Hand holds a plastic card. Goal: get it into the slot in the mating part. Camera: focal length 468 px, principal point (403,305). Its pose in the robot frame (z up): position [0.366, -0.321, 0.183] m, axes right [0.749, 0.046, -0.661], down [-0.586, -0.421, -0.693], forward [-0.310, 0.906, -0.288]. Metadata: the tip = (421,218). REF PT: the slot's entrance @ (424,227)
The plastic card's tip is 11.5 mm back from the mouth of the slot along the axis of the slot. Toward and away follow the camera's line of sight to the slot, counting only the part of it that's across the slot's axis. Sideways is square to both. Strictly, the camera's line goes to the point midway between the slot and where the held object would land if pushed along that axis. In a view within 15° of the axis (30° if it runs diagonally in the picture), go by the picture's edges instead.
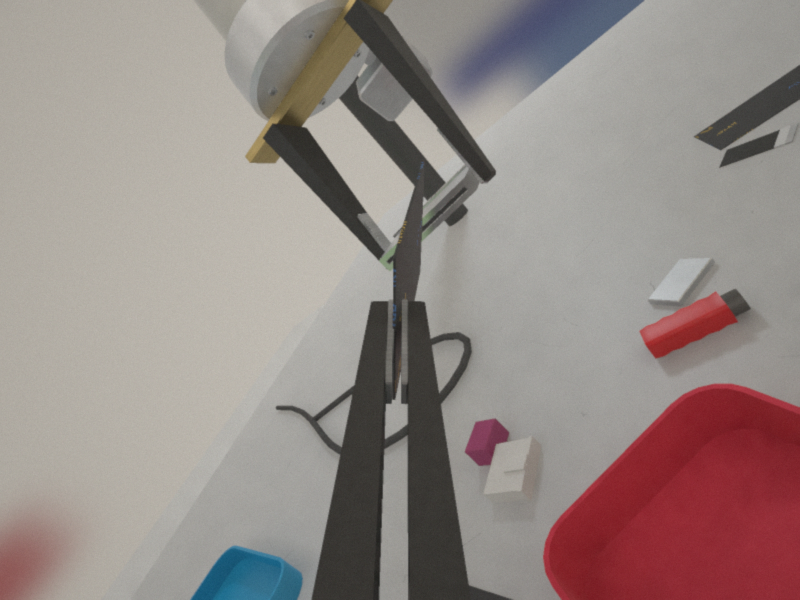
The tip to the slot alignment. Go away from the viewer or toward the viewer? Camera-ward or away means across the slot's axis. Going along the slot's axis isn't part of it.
away
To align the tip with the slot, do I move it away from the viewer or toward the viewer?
away
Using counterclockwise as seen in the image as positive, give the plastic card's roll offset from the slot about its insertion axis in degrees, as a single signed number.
41
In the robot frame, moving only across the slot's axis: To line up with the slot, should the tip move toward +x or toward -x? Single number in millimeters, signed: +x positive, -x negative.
-6.1
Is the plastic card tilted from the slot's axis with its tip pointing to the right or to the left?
left
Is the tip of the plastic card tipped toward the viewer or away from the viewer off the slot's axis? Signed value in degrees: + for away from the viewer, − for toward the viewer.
-2
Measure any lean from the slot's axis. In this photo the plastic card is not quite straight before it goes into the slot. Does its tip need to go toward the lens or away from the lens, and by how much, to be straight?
Away from the lens, 2°
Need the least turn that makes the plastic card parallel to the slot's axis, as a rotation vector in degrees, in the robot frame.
[-8, 1, -1]
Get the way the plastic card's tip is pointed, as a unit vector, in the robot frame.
[0.17, 0.98, 0.07]
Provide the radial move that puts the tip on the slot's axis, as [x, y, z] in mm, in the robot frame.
[-6.1, 0.8, -5.7]
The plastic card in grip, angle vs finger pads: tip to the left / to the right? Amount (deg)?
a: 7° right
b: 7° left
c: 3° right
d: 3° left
a
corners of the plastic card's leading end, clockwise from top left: (422,162), (424,162), (420,268), (418,268)
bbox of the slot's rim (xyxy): [387, 187, 466, 263]
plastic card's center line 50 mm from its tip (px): (408,275)
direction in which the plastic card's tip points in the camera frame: [0.13, -0.56, 0.82]
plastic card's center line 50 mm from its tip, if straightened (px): (393,263)
